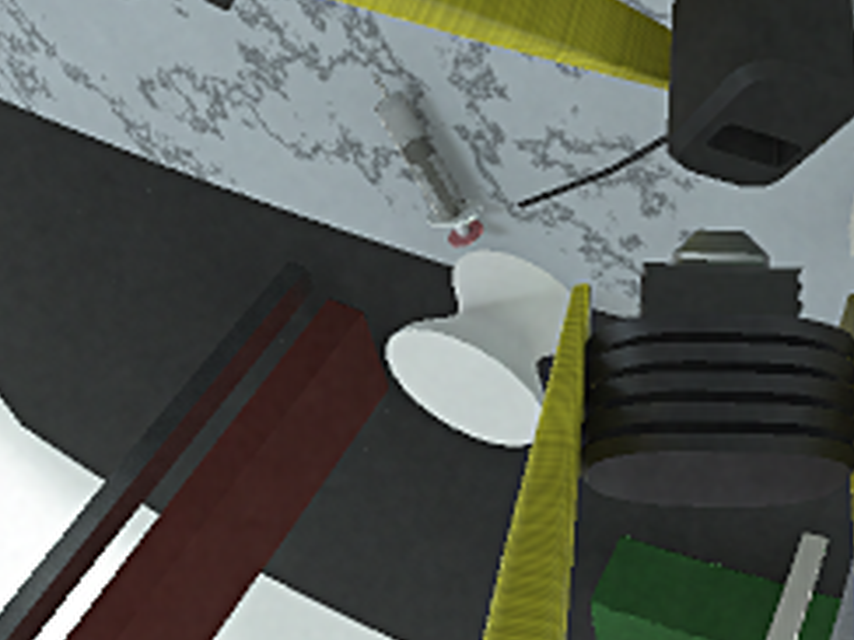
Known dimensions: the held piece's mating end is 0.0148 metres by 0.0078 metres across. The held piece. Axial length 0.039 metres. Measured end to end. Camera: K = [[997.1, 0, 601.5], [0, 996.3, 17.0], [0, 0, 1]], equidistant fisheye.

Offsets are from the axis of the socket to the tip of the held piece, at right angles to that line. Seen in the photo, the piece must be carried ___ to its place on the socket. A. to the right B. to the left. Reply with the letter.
A
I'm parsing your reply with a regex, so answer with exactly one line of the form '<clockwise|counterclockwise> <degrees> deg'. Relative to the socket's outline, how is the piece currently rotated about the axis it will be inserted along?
counterclockwise 24 deg
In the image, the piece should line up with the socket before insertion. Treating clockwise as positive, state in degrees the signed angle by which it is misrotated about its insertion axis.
-24°
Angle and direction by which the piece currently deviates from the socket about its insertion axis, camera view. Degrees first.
24° counterclockwise
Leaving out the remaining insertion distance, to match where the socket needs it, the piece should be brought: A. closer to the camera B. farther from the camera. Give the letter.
B
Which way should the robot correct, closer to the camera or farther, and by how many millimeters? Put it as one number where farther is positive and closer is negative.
+4.1 mm
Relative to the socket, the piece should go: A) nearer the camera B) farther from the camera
B
